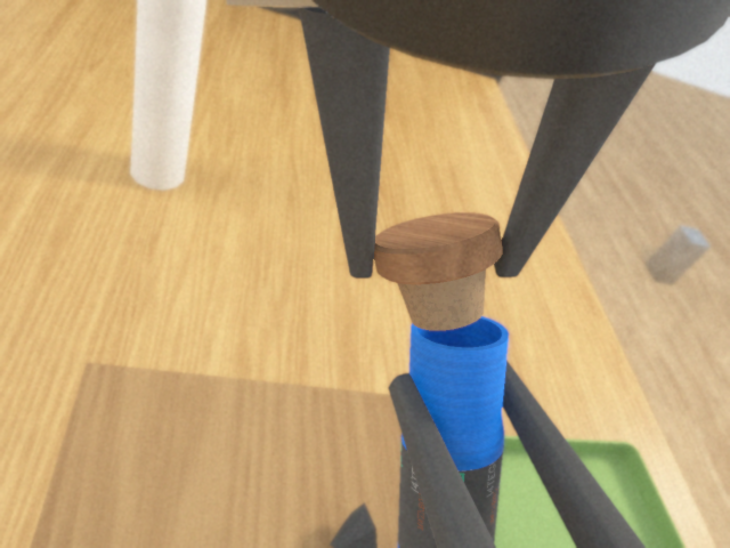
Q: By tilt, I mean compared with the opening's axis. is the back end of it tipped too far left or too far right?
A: left
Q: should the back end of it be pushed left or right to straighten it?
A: right
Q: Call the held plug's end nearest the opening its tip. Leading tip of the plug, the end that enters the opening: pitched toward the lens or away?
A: Away
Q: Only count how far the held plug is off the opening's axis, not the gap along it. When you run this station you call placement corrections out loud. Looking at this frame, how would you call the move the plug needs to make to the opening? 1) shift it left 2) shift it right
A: 2
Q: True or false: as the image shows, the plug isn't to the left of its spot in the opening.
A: False
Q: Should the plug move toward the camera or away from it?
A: away
